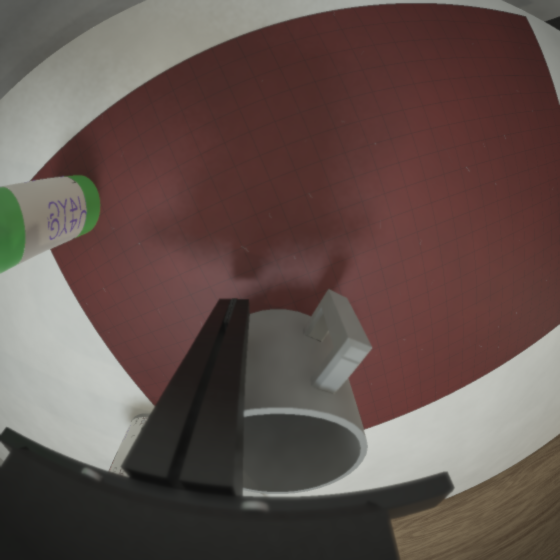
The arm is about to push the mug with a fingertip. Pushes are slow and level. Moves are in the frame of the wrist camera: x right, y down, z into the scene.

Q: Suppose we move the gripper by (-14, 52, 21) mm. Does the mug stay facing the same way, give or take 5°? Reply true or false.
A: false
